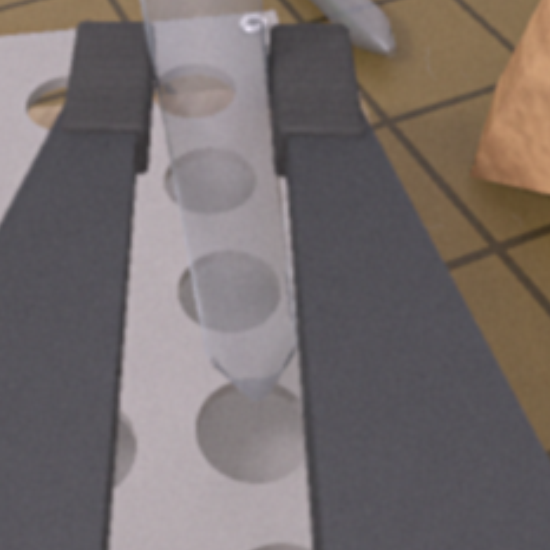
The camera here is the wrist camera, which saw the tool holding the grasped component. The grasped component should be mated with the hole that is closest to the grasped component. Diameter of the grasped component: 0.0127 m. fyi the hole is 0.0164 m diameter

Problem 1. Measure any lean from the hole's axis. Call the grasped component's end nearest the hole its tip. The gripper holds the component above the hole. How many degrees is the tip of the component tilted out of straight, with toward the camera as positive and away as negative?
+2°
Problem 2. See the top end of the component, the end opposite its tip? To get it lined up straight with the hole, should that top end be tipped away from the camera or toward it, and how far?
Toward the camera, 2 degrees.
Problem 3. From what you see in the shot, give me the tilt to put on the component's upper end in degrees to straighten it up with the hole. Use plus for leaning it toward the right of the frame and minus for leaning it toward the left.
5°
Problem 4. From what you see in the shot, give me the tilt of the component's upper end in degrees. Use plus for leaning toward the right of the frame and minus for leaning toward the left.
-5°
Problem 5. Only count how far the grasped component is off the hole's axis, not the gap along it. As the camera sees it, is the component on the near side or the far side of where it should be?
the far side
